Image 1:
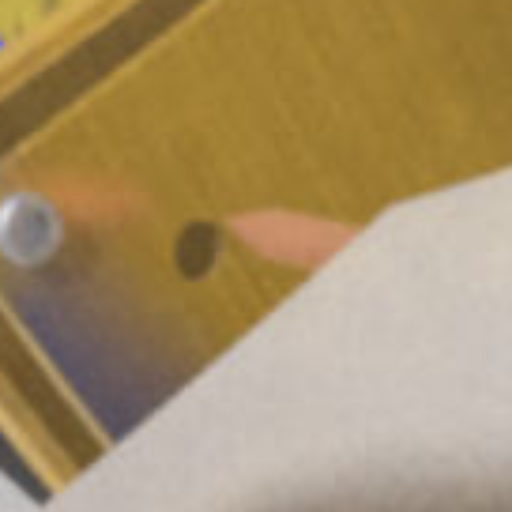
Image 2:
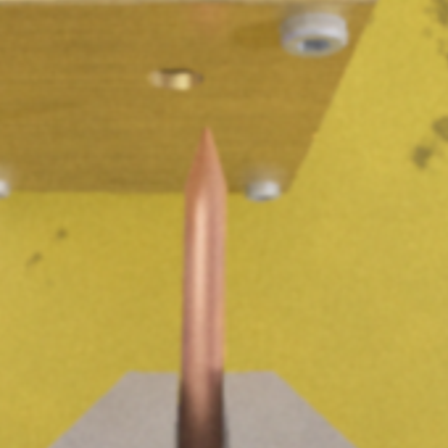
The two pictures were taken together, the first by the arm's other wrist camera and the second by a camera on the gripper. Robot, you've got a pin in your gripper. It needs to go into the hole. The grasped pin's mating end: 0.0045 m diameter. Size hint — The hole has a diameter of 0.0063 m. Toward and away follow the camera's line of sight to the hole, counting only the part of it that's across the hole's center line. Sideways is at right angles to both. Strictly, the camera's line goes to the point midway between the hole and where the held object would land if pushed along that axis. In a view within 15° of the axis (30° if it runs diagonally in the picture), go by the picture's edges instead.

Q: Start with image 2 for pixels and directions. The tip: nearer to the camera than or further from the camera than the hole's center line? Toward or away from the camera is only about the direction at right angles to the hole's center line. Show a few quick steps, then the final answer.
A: Image 2: tip at (206, 128), hole at (175, 78)
Image 1: tip at (228, 221), hole at (201, 251)
Let g be the gap along the axis, d the offset away from image 2's camera, and s the offset to the right in image 2
s ≈ 3.4 mm
In image 2 it looks 5.5 mm out along the axis: 0.93 g + 0.36 d - 0.01 s = 5.5
In image 1 it looks -3.3 mm across the axis (down is positive): -0.74 d - 0.67 s = -3.3
Solving: g = 5.4 mm, d = 1.4 mm
Final answer: further

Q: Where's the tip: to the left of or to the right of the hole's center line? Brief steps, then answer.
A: Tip at (206, 128), hole at (175, 78)
Gap along the axis ≈ 5.5 mm
Pushed straight in, it lands at (206, 82)
Its miss has a component of 30.5 px to the right
Scale that way ≈ 8.89 px/mm
Offset = 30.5 / 8.89 = 3.4 mm
Final answer: right

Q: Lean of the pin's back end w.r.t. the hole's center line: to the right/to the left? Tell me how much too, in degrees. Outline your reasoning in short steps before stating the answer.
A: Tip at (206, 128)
30 mm back along its center line: (201, 404)
If it were straight, that would be at (206, 404)
The difference has a component of 4.9 px to the left
At about 9.82 px/mm, that's 4.9 / 9.82 = 0.5 mm
Its back end leans asin(0.5 / 30) = 1° that way, so its tip points to the right
Final answer: 1 deg left

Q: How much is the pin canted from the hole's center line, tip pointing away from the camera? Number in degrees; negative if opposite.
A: +4
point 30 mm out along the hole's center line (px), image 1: (436, 292)
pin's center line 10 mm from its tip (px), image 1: (296, 239)
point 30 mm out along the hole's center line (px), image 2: (173, 352)
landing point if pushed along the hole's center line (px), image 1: (193, 216)
